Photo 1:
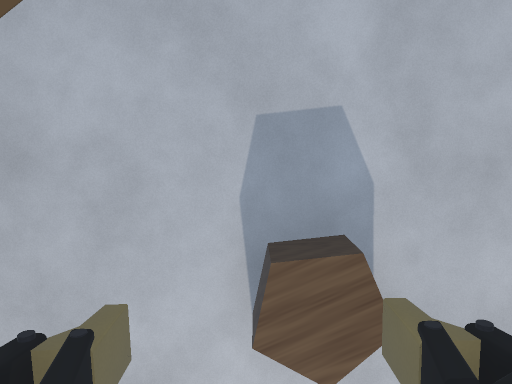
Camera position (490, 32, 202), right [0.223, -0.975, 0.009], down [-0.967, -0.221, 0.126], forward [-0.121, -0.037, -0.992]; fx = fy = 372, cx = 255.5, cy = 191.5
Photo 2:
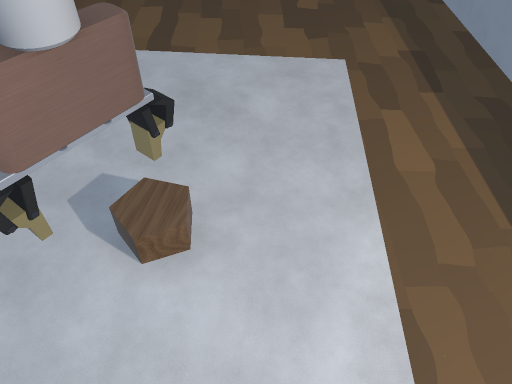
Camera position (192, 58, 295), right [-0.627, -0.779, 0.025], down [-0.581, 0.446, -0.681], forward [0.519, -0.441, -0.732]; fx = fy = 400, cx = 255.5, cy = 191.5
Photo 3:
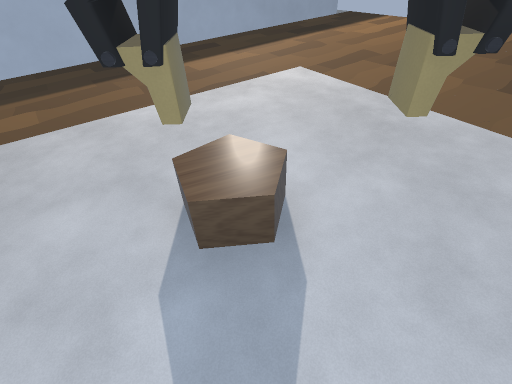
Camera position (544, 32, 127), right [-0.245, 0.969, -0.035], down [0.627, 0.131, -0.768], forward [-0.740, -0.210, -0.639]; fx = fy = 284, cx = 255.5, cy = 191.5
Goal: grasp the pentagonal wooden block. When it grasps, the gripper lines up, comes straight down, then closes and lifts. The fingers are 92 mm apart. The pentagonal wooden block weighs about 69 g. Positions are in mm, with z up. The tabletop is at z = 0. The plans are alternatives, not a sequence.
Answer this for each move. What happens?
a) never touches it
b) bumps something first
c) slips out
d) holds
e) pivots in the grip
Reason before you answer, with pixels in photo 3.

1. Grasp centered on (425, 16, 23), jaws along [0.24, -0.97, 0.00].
Open fingertips: (204, 200) and (369, 196)
Their height above the table: 23 mm
Way in: a finger hits the pentagonal wooden block at (203, 170).
Answer: b

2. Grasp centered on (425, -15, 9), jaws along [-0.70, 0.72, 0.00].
Open fingertips: (161, 238) and (296, 183)
Their height above the table: 9 mm
Way in: clear.
The fingers overlap it by 27 mm from their tips.
Width at the pads: 68 mm
Once gripped, the pads press on it head-on.
Weight: about 69 g
Center of mass: (233, 188), 8 mm horizontally from the middle of where it's gripped
The pads can hold that.
Answer: d
